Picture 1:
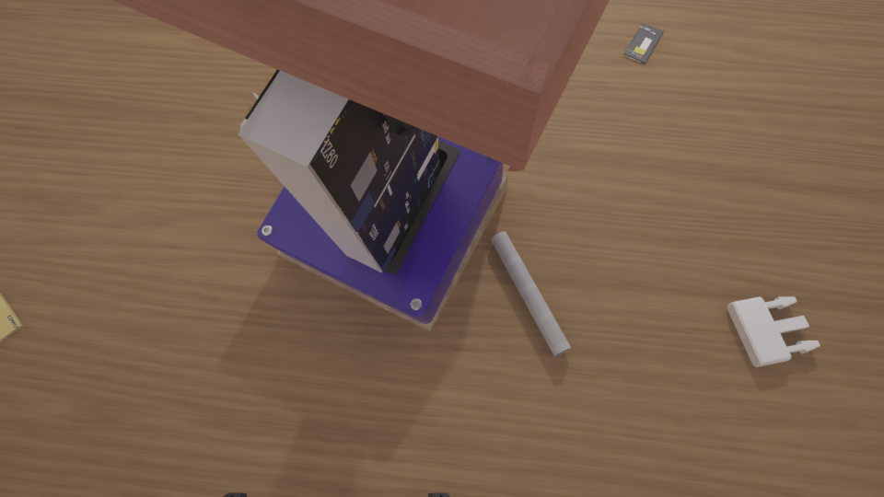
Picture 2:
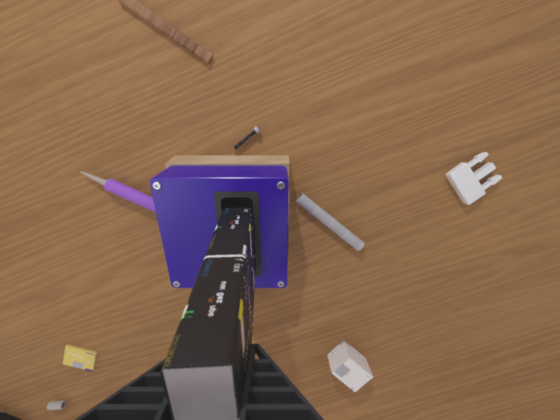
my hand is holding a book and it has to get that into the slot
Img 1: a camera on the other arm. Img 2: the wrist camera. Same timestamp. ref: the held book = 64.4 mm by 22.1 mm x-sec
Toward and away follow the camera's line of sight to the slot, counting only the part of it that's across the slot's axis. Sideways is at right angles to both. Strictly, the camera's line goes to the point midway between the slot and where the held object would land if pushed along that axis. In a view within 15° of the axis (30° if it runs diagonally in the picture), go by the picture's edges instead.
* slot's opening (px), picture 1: [401, 198]
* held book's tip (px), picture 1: [394, 208]
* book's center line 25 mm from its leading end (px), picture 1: [387, 190]
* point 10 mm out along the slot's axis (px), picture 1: [397, 191]
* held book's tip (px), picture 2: [239, 246]
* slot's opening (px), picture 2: [239, 237]
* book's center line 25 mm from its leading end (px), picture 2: [236, 264]
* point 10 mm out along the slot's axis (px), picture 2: [237, 244]
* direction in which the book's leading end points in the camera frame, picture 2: [-0.06, -0.38, 0.92]
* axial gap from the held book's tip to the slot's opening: 2 mm
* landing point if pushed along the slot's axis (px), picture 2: [239, 244]
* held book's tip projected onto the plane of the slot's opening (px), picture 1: [395, 209]

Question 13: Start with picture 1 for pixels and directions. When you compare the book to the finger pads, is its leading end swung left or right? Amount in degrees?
3.3° left

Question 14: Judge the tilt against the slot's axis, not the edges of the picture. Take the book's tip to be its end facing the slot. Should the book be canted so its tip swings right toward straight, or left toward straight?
Right

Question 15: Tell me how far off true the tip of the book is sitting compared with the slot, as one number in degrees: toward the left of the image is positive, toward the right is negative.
3.3°

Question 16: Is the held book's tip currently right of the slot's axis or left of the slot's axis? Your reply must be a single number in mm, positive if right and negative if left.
-6

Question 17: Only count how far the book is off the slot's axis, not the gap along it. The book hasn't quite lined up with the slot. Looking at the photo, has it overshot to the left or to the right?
It has overshot to the left.

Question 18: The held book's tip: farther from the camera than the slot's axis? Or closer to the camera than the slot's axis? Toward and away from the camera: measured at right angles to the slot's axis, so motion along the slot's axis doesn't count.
closer

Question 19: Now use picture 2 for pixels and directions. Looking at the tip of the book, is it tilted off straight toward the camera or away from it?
Away
